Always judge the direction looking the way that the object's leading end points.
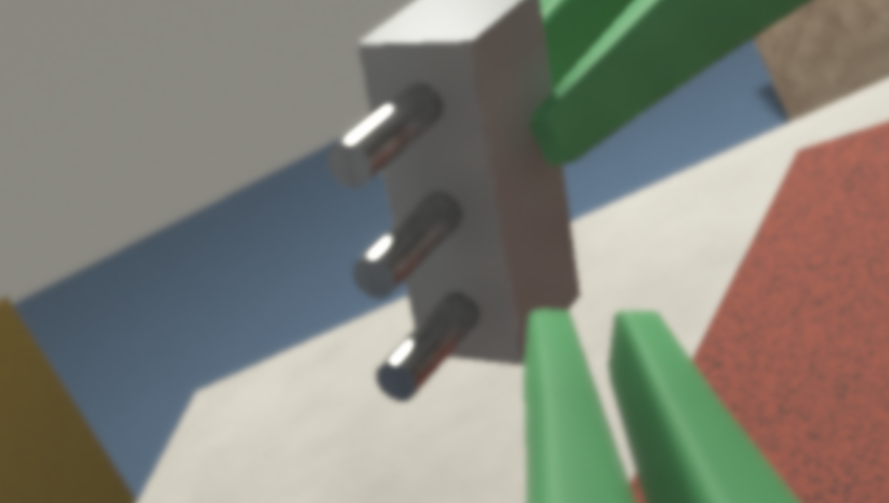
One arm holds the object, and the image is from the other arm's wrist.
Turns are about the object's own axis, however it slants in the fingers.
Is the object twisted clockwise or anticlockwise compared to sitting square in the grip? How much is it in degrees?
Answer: Anticlockwise, 19°
